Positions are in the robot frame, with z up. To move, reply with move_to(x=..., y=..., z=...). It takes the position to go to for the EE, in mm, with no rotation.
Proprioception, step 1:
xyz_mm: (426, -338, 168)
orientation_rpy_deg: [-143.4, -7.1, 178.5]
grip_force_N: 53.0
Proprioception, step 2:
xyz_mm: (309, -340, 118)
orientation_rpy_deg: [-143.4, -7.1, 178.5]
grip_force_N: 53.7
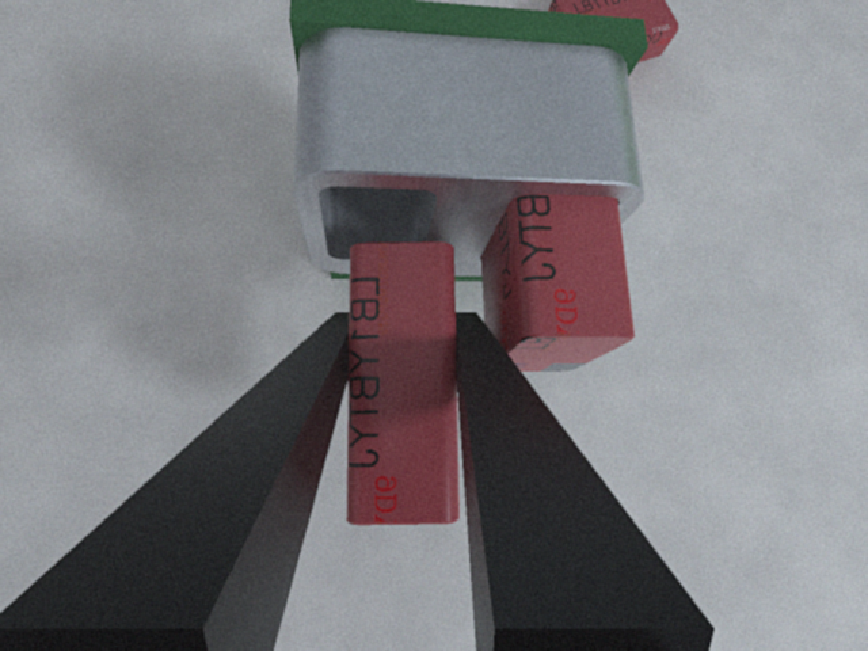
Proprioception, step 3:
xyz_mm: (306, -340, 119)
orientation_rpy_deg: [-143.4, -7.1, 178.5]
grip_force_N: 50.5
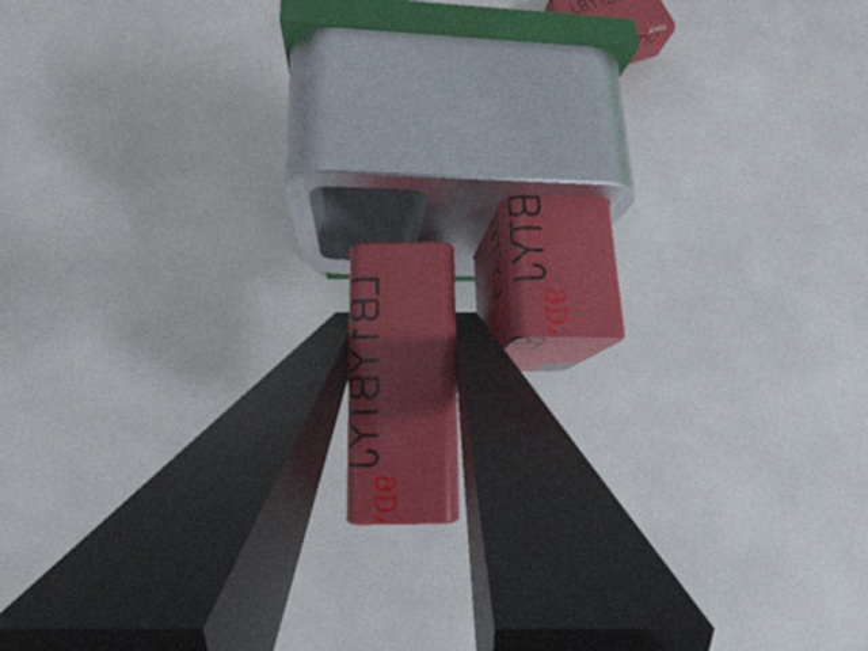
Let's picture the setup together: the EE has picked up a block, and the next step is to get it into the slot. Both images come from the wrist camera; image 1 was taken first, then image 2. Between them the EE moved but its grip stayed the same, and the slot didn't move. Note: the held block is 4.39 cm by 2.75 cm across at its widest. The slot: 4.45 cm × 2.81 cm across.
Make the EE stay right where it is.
move_to(x=306, y=-340, z=119)
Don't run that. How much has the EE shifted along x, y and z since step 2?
(-3, 0, 1)
